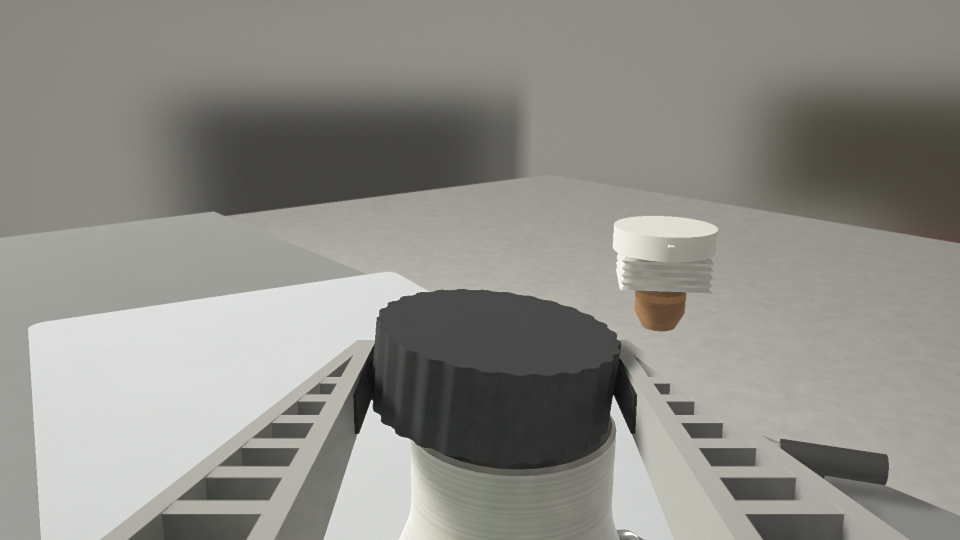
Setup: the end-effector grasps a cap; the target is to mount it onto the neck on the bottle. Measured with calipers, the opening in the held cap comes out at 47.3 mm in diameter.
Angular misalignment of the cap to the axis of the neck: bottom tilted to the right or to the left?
left
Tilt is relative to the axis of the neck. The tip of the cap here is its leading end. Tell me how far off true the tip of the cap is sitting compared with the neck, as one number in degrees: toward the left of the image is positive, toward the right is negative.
6°
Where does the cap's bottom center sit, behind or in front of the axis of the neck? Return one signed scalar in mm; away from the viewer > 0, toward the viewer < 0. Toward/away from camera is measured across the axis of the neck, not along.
-3.0
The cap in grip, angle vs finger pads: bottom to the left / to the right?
left
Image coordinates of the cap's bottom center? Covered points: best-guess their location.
[489, 403]
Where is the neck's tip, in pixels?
[512, 418]
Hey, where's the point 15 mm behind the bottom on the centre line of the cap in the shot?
[497, 339]
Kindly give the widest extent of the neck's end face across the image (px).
198 px
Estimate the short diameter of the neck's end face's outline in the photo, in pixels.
91 px
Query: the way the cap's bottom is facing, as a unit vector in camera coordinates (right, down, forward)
[-0.11, 0.96, 0.26]
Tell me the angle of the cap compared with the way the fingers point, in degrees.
88°
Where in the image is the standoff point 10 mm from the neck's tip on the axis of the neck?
[513, 376]
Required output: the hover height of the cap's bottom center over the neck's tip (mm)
4.9 mm
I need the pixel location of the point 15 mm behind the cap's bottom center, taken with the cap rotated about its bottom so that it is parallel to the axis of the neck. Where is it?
[490, 338]
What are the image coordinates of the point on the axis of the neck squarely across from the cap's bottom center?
[513, 398]
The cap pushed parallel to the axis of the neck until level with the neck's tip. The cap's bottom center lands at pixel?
[489, 423]
